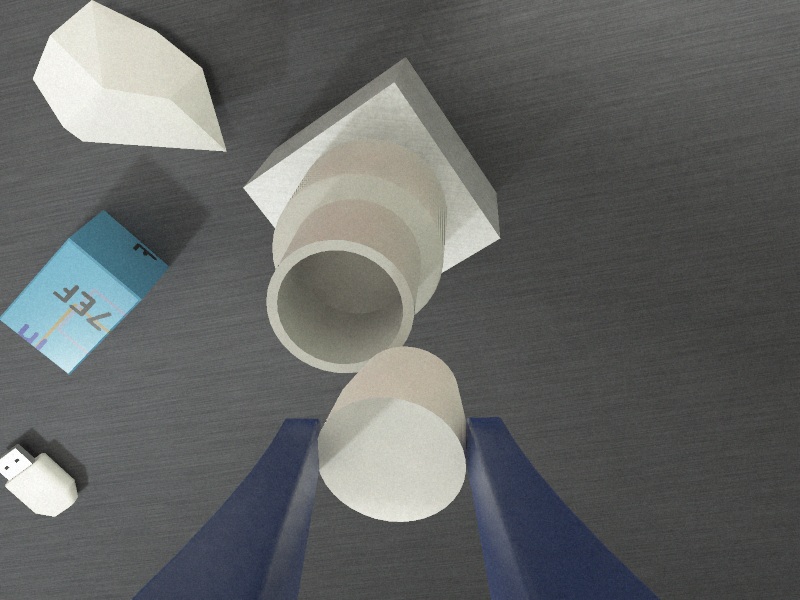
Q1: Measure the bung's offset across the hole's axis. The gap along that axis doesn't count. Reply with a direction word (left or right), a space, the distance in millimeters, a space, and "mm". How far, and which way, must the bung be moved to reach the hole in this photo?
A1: left 17 mm
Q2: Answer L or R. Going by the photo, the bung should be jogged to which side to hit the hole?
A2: L
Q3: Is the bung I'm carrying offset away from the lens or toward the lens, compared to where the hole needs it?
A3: It's offset away from the lens.
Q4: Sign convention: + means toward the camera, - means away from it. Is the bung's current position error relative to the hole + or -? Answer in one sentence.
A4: The error is -.
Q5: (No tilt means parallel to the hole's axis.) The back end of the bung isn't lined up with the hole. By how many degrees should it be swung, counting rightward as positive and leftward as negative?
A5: +4°
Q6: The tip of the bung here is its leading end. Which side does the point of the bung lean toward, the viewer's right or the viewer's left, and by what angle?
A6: The viewer's right, 4°
